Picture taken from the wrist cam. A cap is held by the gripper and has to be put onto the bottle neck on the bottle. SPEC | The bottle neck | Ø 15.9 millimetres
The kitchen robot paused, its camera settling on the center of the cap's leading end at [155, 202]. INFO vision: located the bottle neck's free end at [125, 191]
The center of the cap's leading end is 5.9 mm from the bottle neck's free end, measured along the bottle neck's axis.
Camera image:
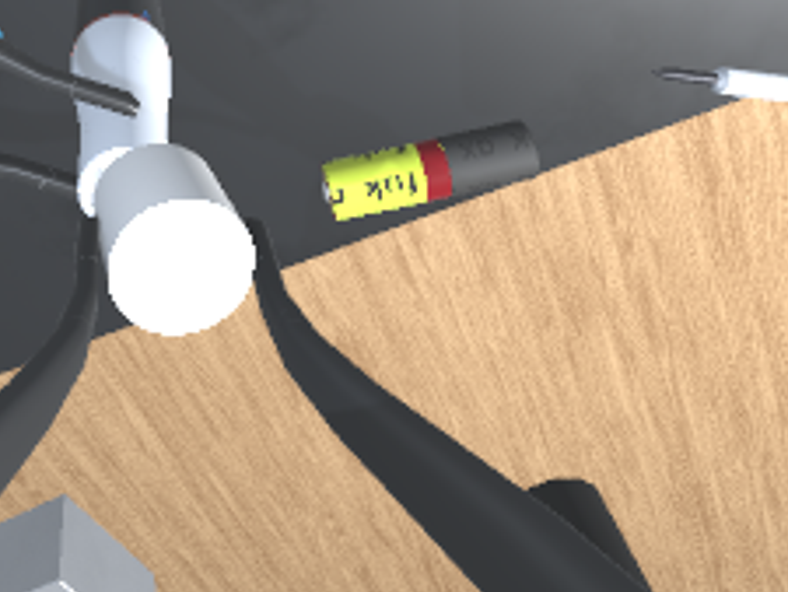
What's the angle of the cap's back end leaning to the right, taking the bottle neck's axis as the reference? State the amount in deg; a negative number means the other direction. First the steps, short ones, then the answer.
Leading end at [155, 202]
20 mm back along its center line: [180, 263]
If it were straight, that would be at [162, 277]
The difference has a component of 18.1 px to the right
At about 7.28 px/mm, that's 18.1 / 7.28 = 2.5 mm
Its back end leans asin(2.5 / 20) = 7° that way, so its leading end points to the left
So: 7
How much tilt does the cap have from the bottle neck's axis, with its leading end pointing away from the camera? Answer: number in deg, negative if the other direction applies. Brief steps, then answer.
If it were straight, the cap would be seen about 31° from end-on
It's seen about 26° from end-on
Its back end leans 31 - 26 = 5° nearer to the camera, so its leading end points further from the camera
So: 5
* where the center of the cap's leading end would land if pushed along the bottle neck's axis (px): [153, 183]
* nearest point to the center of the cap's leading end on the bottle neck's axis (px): [126, 210]
